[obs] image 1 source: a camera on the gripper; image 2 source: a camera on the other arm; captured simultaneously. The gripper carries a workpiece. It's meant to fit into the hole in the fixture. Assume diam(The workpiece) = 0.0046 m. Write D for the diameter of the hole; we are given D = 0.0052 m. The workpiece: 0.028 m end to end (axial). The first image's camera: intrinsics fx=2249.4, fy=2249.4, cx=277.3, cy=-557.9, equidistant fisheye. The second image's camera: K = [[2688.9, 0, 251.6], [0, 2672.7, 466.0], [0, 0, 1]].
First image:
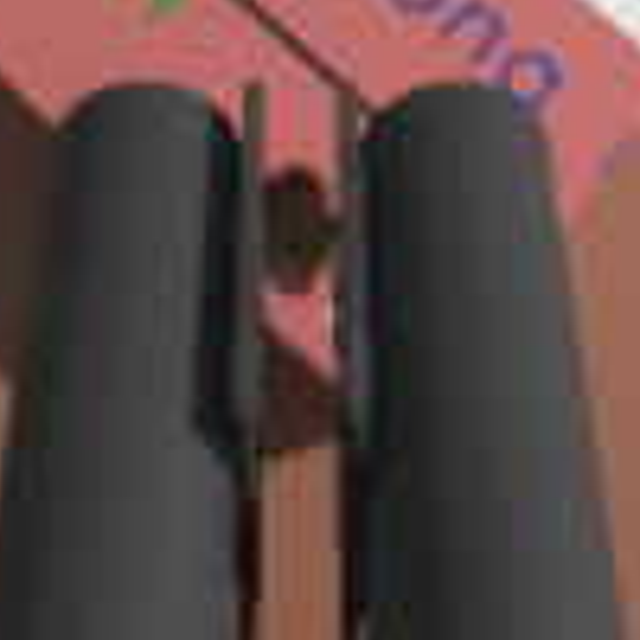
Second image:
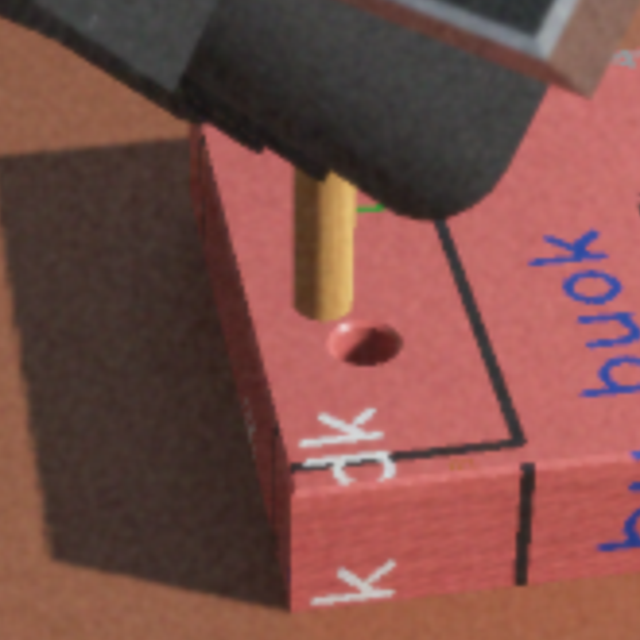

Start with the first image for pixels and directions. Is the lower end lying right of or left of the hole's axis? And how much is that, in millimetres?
0.5 mm right
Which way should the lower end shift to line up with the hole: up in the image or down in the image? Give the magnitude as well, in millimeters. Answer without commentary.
6.4 mm up
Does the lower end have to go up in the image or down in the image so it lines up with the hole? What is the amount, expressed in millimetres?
6.4 mm up
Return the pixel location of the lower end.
(297, 268)
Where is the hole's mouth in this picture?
(291, 198)
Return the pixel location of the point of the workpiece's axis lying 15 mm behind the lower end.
(299, 250)
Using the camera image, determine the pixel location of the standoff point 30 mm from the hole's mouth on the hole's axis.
(289, 147)
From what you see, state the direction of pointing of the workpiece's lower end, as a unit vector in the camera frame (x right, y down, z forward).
[0.00, 0.44, 0.90]
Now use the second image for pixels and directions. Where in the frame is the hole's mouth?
(365, 342)
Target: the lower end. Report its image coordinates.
(322, 303)
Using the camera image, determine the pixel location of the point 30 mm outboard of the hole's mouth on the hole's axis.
(371, 24)
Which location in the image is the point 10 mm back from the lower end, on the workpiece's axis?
(324, 198)
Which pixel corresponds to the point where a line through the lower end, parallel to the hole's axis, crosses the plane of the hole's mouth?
(321, 384)
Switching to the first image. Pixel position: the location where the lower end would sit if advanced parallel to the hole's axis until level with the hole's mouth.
(297, 277)
